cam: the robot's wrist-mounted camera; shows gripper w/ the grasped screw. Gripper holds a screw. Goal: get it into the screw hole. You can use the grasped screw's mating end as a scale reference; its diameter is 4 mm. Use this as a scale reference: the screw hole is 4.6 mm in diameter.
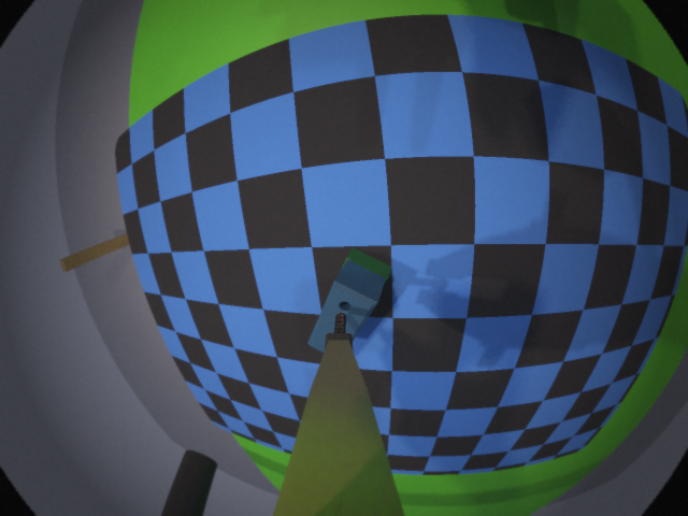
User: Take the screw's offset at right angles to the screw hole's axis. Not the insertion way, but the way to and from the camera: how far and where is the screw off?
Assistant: 1 mm too far from the camera
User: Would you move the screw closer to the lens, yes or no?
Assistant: Yes
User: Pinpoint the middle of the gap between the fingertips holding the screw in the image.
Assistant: [338, 354]
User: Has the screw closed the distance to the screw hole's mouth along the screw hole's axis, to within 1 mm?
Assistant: no
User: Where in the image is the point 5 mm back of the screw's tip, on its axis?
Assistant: [340, 326]
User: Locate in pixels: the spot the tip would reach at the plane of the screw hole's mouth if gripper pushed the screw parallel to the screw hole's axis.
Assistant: [344, 308]
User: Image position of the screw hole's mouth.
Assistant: [345, 306]
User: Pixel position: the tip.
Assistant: [340, 316]
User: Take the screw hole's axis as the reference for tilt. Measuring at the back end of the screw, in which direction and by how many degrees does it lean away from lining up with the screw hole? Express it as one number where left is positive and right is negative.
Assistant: -15°
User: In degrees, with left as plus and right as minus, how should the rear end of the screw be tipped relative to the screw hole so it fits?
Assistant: +15°
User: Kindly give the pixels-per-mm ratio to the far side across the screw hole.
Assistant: 1.9
